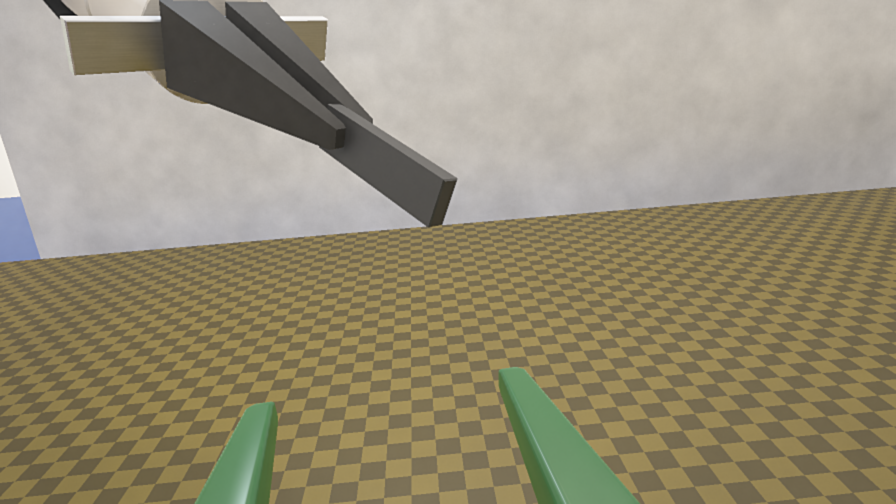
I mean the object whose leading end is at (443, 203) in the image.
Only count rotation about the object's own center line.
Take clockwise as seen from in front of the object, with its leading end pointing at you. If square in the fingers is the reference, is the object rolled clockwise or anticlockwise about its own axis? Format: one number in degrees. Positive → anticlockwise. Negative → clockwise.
-9

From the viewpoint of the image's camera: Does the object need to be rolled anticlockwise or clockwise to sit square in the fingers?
anticlockwise
